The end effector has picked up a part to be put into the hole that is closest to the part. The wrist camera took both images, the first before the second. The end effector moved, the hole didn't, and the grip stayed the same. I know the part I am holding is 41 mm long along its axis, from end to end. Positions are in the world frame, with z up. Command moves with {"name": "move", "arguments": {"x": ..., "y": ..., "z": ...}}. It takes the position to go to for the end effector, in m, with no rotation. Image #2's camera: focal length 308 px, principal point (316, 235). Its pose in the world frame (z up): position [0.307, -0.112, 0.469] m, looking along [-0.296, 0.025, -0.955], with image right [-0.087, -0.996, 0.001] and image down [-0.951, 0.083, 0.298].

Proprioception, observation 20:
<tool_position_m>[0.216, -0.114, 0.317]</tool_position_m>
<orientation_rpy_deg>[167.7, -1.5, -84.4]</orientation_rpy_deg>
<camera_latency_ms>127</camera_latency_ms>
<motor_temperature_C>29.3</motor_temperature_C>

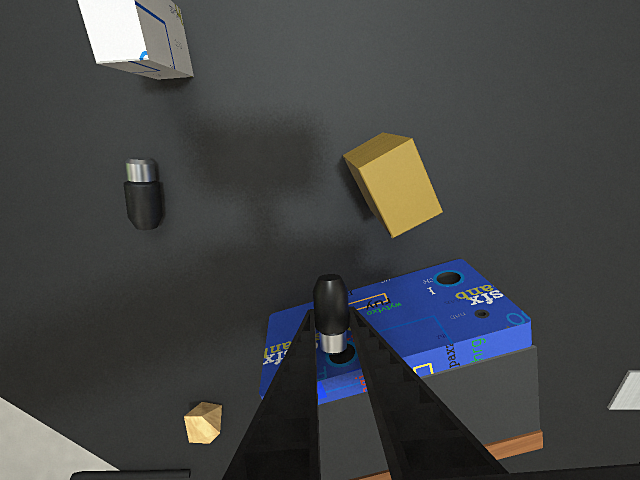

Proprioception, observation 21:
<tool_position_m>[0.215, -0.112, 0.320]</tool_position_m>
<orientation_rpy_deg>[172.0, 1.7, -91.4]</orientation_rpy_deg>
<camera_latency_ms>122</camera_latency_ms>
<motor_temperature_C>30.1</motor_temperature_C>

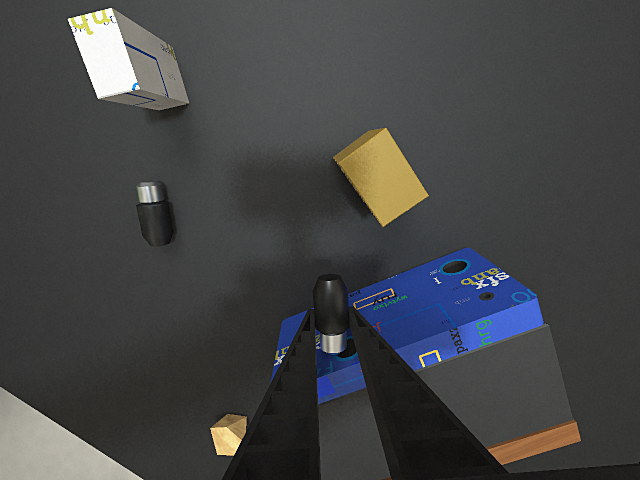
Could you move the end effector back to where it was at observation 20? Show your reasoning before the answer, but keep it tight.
Now at [0.215, -0.112, 0.320]
Move by [0.001, -0.002, -0.003]
x: 0.215 + 0.001 = 0.216
y: -0.112 - 0.002 = -0.114
z: 0.320 - 0.003 = 0.317
Answer: {"name": "move", "arguments": {"x": 0.216, "y": -0.114, "z": 0.317}}
